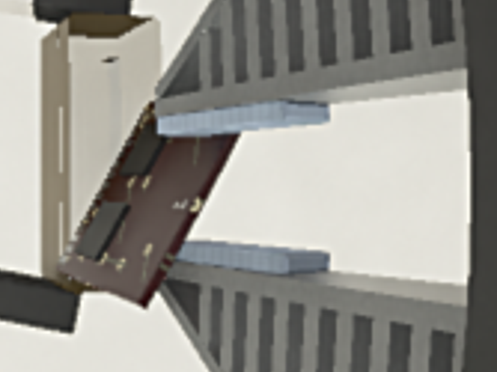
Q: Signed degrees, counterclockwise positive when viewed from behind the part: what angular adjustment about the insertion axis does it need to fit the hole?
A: +30
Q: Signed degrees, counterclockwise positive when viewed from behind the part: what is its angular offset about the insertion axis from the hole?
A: -30
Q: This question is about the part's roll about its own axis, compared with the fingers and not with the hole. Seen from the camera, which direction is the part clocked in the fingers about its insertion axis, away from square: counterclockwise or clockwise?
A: clockwise
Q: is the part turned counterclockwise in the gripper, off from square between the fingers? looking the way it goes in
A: no
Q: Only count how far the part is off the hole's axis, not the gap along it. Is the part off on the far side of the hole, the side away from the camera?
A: No
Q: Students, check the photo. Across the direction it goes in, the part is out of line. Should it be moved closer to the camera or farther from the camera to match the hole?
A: Farther
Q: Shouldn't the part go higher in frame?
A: Yes
